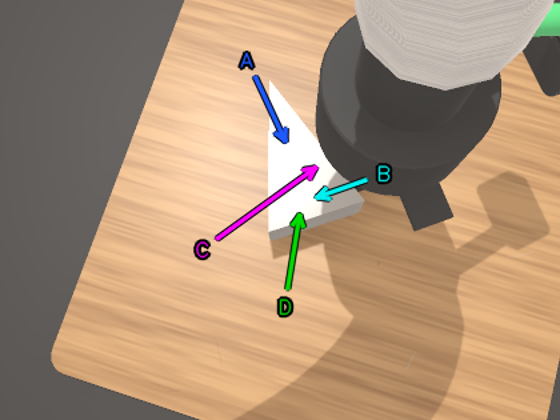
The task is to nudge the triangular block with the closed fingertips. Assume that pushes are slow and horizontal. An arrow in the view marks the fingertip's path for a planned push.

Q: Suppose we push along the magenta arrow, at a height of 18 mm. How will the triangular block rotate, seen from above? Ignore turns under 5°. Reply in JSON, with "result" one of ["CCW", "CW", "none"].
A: {"result": "CCW"}
